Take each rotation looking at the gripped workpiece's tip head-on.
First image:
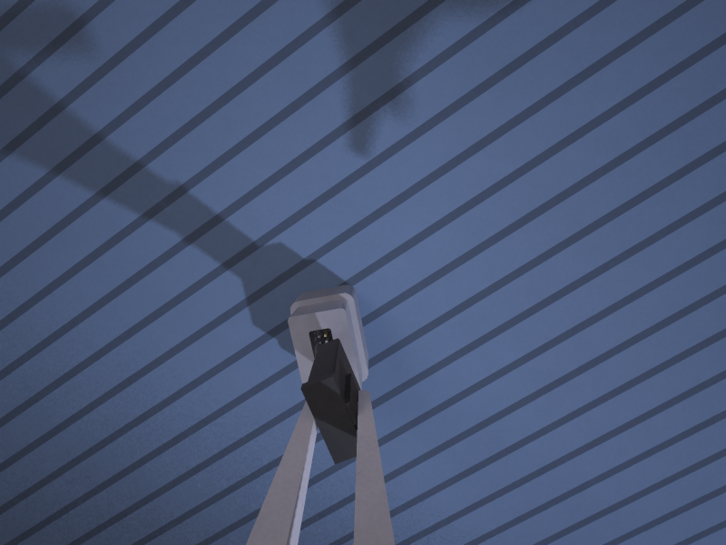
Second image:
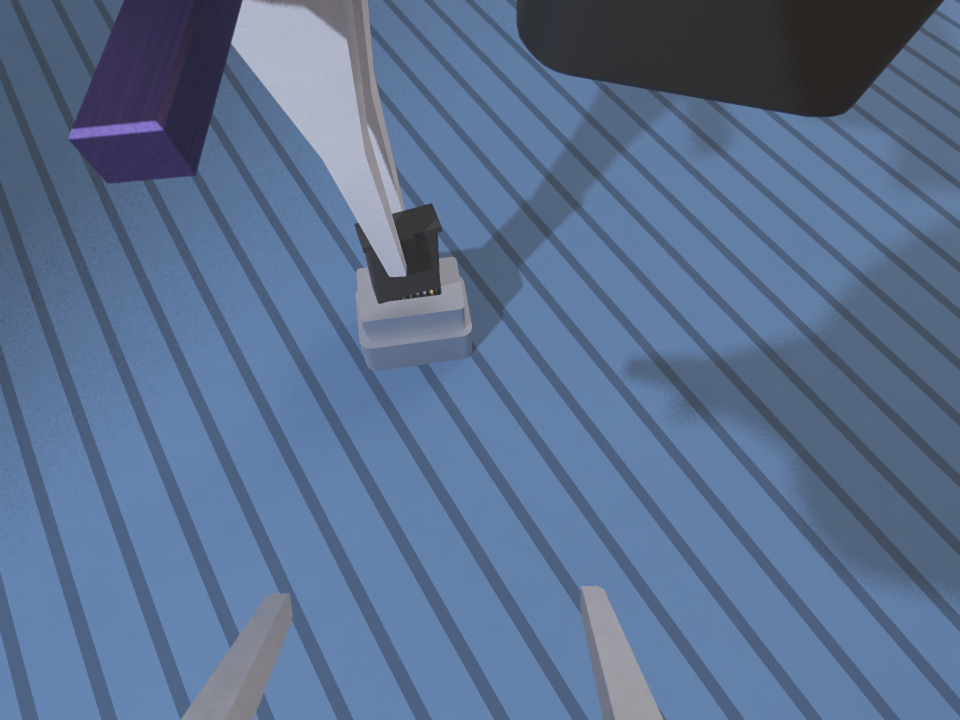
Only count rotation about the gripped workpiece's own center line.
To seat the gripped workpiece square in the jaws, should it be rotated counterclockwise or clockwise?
counterclockwise
